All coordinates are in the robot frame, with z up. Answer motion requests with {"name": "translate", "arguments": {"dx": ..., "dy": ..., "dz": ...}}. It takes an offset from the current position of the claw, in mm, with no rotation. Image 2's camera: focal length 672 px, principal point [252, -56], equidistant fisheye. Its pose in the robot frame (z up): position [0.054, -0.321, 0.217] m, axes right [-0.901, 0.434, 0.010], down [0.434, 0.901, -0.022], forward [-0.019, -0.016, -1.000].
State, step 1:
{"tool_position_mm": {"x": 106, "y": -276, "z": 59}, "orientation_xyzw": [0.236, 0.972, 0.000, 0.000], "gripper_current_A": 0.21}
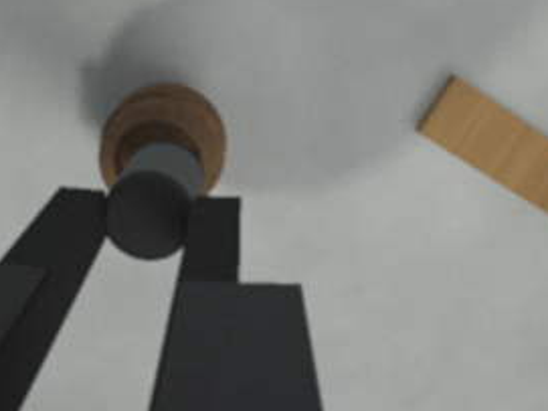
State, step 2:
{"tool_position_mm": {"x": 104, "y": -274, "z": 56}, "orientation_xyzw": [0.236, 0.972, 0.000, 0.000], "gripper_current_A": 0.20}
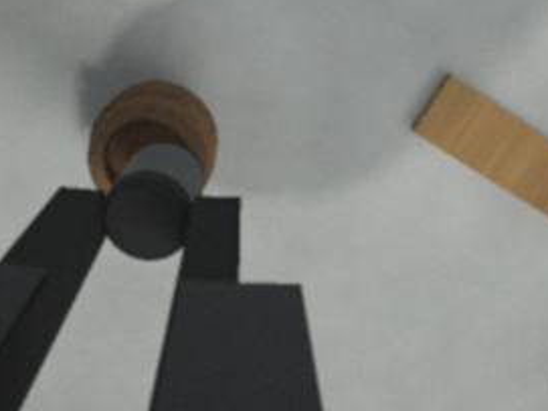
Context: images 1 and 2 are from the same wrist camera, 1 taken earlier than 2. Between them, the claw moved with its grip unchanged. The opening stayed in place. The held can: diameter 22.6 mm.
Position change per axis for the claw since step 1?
{"x": -2, "y": 2, "z": -3}
